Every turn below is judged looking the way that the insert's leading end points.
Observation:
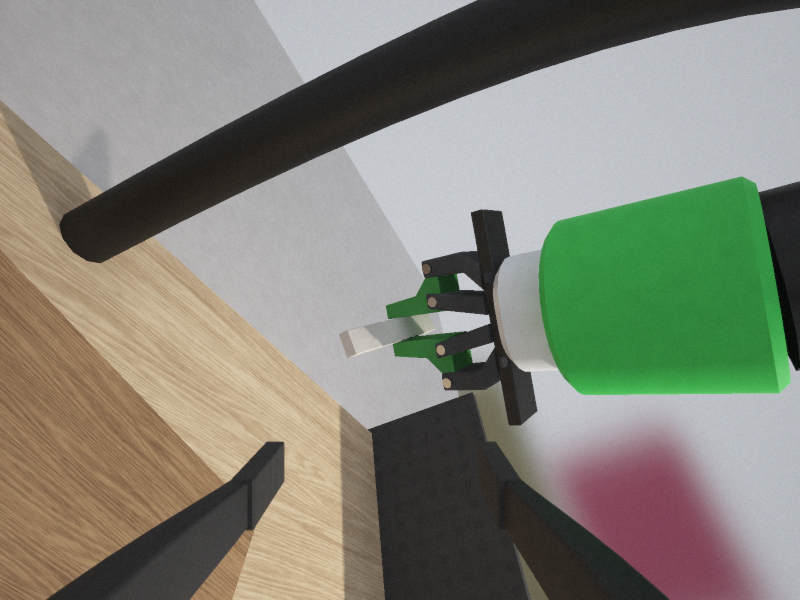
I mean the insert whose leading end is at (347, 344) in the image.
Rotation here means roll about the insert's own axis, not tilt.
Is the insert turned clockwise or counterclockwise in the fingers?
clockwise
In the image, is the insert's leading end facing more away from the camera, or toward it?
toward
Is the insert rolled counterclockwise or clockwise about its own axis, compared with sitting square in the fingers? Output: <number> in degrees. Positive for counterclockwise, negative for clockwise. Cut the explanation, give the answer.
-14
